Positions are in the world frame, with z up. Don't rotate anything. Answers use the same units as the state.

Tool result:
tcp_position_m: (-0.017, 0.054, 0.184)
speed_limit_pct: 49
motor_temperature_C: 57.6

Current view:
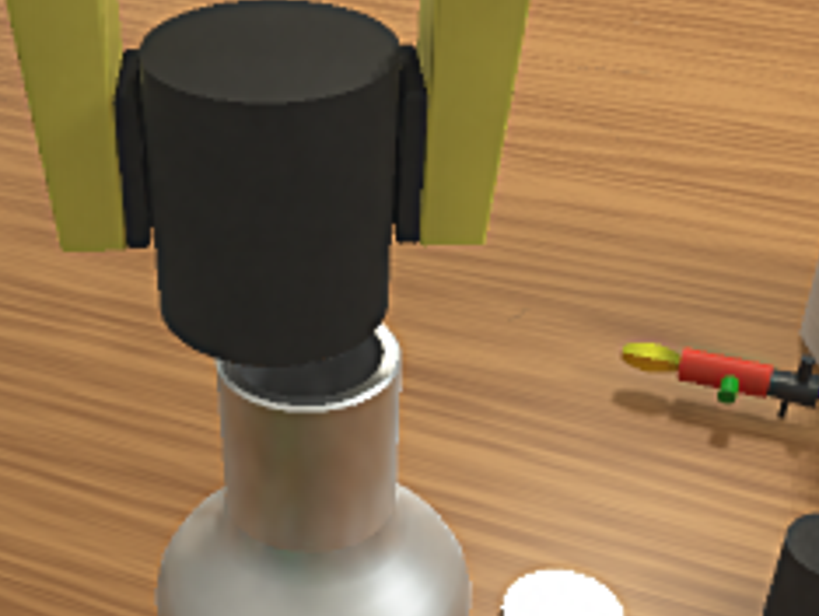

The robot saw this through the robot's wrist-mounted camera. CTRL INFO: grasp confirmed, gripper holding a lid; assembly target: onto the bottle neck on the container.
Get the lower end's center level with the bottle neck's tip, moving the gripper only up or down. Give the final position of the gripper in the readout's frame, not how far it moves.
(-0.017, 0.054, 0.180)
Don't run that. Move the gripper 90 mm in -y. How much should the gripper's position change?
(0.000, -0.090, 0.000)
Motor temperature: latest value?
57.6 C
